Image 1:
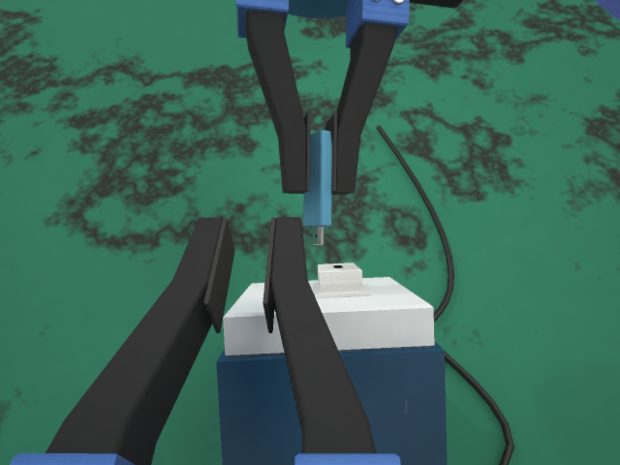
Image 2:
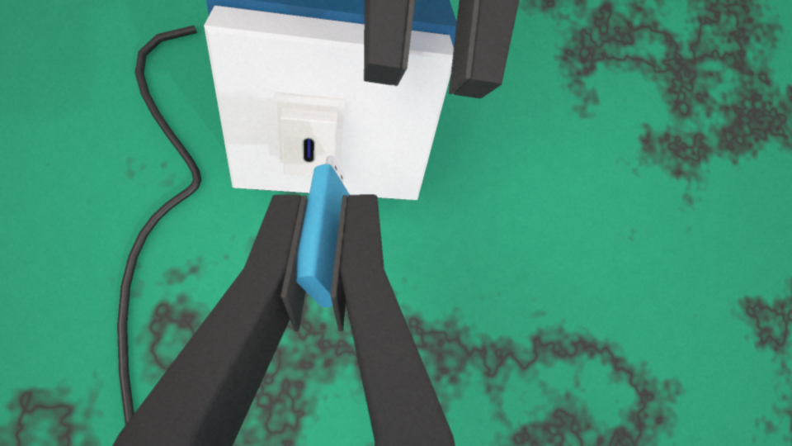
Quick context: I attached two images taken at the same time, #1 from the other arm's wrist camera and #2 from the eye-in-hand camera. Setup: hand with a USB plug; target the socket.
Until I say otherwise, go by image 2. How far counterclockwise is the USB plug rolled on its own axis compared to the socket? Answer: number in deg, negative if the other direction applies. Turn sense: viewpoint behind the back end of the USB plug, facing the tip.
+29
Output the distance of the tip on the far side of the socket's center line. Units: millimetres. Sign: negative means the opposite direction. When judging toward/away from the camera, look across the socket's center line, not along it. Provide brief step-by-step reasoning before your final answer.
Image 2: tip at [335, 165], socket at [308, 150]
Image 1: tip at [316, 244], socket at [338, 266]
Let g be the gap along the axis, d the offset away from image 2's camera, and s the offset to the right in image 2
s ≈ 8.0 mm
In image 2 it looks 3.1 mm out along the axis: 0.64 g + 0.77 d - 0.04 s = 3.1
In image 1 it looks 8.7 mm out along the axis: 0.99 g + 0.13 d - 0.01 s = 8.7
Solving: g = 9.3 mm, d = -3.3 mm
Answer: -3.3
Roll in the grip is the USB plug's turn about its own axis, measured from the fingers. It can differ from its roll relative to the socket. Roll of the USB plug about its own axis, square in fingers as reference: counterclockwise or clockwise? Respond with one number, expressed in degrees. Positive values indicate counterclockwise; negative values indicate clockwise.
+20
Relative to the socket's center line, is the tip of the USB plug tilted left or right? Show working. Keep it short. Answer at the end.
Tip at [335, 165]
30 mm back along its center line: [323, 250]
If it were straight, that would be at [331, 250]
The difference has a component of 7.6 px left
At about 4.34 px/mm, that's 7.6 / 4.34 = 1.8 mm
Its back end leans asin(1.8 / 30) = 3° that way, so its tip points right
Answer: Right
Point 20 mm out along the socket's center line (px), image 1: [336, 215]
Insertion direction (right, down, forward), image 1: [0.04, 1.00, 0.06]
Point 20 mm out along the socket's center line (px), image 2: [303, 198]
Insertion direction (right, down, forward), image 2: [-0.06, -0.75, 0.66]
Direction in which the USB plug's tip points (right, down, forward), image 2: [0.00, -0.75, 0.66]
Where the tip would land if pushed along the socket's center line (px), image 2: [336, 144]
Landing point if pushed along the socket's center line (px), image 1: [317, 268]
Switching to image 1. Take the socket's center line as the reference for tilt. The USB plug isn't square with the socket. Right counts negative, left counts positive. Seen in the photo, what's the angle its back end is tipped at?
-3°
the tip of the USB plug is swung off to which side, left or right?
left
